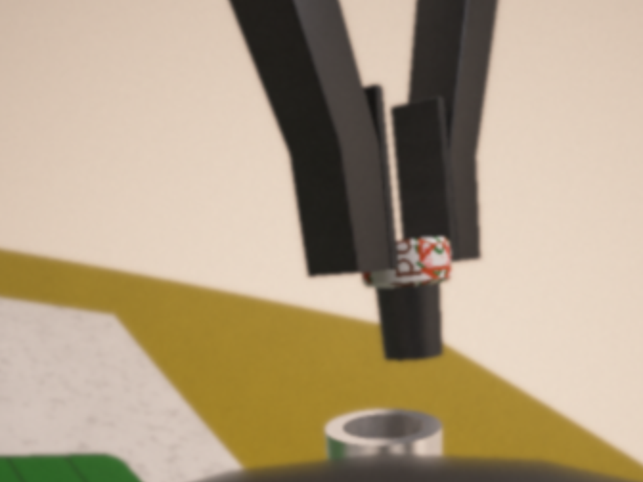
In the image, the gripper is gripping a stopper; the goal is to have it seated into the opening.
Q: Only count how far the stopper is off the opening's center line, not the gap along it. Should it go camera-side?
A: Yes.
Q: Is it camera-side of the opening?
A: No.
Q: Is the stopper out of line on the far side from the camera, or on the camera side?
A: On the far side from the camera, 29.8 mm.
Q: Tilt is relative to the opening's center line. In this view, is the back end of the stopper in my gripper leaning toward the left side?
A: Yes
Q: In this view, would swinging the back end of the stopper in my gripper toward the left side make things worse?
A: Yes
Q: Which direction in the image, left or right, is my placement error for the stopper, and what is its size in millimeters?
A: Right, 6.0 mm
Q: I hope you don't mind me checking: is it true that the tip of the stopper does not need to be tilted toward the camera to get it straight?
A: Yes
